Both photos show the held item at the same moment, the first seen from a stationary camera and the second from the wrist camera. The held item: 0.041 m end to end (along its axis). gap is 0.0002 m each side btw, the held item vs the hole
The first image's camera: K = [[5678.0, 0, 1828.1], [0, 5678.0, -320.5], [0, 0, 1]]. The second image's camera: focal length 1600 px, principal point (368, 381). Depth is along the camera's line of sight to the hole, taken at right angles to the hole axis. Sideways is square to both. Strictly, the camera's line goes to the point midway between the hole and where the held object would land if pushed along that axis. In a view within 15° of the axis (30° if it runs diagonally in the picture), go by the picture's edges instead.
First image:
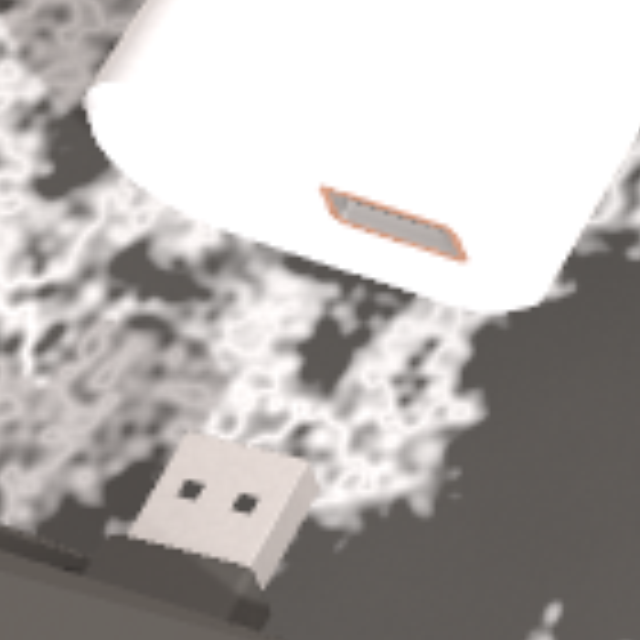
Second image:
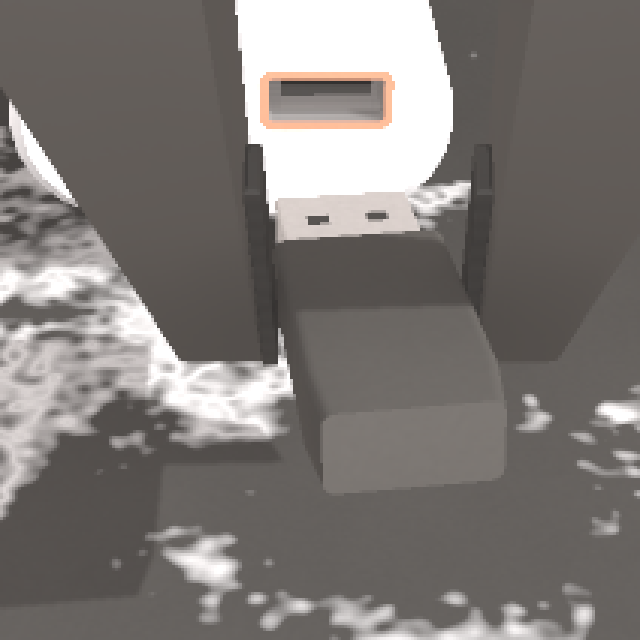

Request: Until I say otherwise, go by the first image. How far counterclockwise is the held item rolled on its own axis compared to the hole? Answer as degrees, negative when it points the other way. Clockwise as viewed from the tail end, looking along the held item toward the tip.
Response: +2
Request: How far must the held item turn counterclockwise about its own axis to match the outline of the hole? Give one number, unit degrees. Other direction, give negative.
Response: -2
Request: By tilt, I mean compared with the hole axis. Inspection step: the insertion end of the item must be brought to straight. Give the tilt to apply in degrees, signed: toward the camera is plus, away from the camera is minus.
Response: 6°
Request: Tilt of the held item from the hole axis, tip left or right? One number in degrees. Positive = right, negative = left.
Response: -1
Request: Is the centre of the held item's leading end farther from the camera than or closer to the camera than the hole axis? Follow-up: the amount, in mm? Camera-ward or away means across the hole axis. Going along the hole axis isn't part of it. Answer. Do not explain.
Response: 0 mm
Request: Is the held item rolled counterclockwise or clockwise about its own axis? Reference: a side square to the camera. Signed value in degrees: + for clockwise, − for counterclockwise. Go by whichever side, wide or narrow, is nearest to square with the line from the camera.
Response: -29
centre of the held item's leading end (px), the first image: (254, 458)
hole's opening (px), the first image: (394, 224)
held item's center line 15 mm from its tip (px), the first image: (174, 599)
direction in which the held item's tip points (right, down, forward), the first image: [0.29, -0.72, 0.63]
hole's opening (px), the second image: (326, 100)
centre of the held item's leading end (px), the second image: (340, 215)
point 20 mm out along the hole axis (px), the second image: (336, 189)
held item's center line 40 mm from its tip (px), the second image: (412, 440)
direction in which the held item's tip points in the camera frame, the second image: [-0.14, -0.49, 0.86]
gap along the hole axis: 25 mm
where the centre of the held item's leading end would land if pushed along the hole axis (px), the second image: (327, 101)
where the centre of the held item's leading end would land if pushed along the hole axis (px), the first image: (394, 225)
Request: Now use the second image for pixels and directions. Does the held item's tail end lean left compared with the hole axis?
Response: no
